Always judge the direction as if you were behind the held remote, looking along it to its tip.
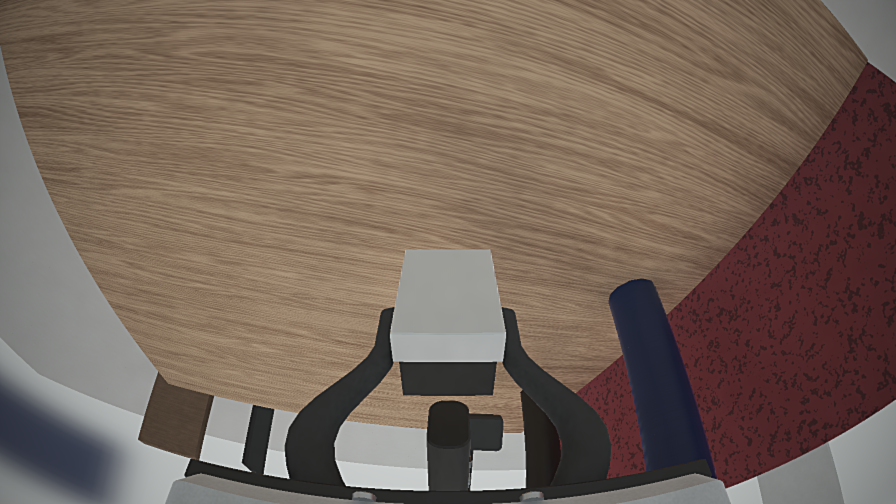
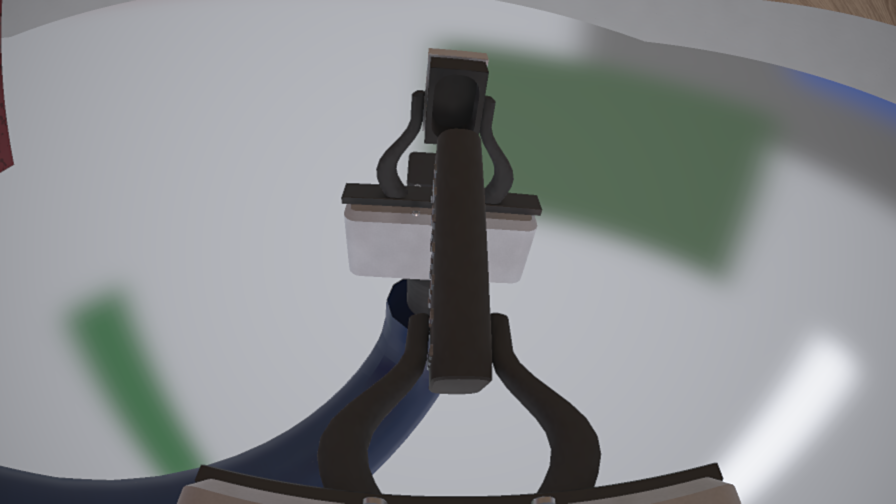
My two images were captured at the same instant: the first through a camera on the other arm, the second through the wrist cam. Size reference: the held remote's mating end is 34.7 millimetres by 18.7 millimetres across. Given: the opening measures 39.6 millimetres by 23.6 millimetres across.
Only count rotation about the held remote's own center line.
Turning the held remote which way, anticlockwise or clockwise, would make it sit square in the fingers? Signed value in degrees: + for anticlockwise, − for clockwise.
+6.6
